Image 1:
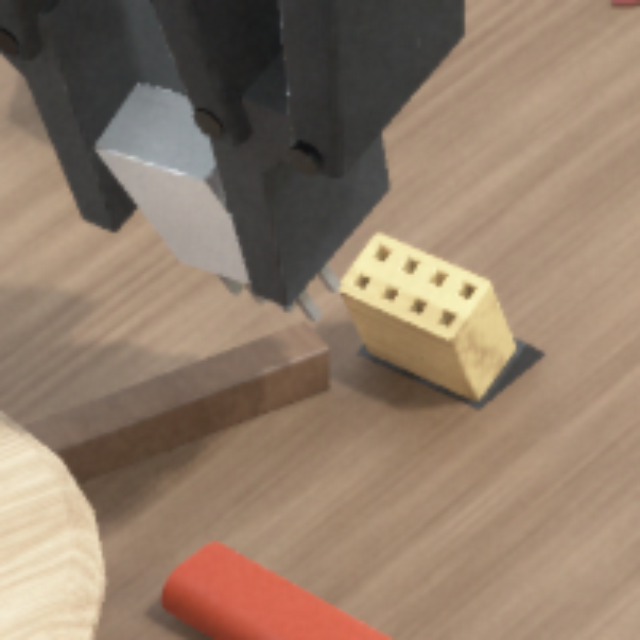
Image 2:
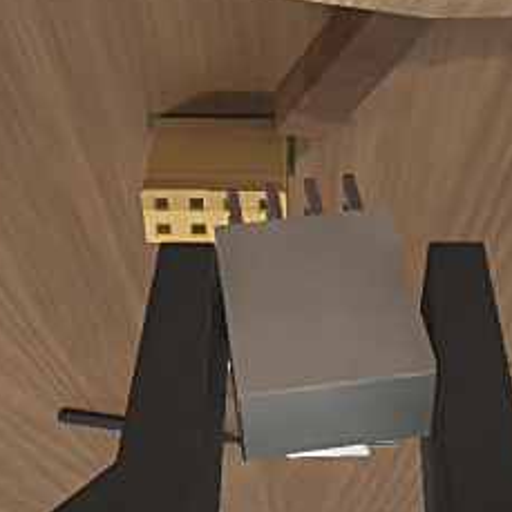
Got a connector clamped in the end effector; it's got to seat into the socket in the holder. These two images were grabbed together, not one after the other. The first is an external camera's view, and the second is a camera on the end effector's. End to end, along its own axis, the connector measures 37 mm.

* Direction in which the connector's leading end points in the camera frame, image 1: [0.49, 0.43, 0.76]
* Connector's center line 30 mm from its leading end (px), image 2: [328, 369]
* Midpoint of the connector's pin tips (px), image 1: [285, 289]

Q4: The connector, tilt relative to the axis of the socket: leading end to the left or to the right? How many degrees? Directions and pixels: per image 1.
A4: Right, 7°

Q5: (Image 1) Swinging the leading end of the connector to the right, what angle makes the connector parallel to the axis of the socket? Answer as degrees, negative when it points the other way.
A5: -7
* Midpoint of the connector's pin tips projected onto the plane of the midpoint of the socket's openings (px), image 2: [291, 154]
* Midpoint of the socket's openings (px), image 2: [215, 217]
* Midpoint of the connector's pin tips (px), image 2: [290, 199]
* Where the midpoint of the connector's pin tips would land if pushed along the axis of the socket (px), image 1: [303, 324]
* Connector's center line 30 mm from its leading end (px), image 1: [193, 161]
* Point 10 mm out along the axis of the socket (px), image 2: [210, 266]
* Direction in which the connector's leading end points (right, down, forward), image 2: [-0.16, -0.66, 0.73]

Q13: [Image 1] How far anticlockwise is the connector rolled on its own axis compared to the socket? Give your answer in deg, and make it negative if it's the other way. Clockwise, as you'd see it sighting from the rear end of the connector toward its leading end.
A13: 1

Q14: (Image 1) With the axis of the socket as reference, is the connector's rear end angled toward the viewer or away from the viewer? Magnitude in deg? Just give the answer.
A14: Away, 7°

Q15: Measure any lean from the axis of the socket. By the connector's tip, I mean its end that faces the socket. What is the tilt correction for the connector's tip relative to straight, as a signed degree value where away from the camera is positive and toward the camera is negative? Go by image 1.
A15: +7°

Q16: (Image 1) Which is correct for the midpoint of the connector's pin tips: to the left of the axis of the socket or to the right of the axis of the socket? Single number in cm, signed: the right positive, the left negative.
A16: -1.6

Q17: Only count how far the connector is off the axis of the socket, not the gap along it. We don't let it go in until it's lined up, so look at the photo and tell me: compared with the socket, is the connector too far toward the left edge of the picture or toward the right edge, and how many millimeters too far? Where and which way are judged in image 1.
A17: Toward the left edge, 16 mm
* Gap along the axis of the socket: 0.9 cm
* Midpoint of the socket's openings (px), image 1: [413, 285]
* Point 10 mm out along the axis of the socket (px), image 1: [396, 246]

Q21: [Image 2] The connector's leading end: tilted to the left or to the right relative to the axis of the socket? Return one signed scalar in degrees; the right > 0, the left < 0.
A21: -9

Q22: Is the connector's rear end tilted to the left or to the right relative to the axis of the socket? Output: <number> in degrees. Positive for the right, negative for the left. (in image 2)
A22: 9

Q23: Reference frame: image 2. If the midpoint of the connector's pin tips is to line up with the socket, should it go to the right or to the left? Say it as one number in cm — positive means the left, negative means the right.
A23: 1.0

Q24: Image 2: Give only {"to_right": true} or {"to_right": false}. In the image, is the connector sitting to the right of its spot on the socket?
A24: {"to_right": true}
